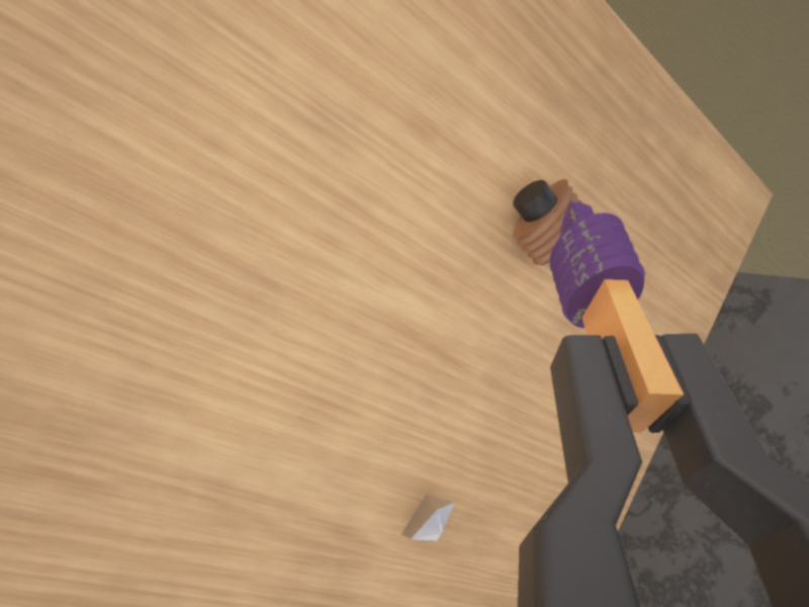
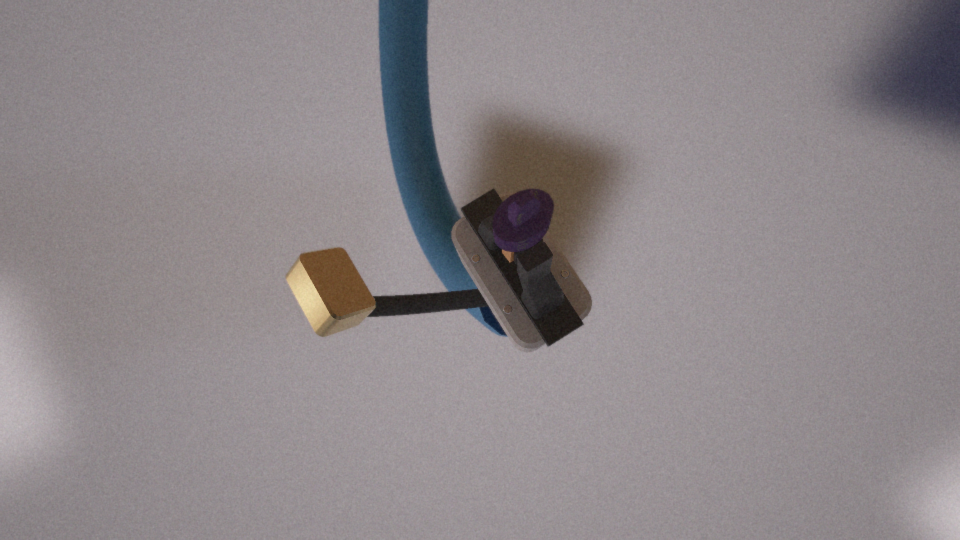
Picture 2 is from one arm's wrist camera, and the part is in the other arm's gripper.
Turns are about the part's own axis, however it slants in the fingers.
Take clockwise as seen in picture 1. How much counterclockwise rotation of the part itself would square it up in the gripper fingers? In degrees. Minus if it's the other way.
5
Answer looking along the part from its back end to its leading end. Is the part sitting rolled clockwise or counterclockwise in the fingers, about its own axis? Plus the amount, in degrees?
Clockwise, 5°
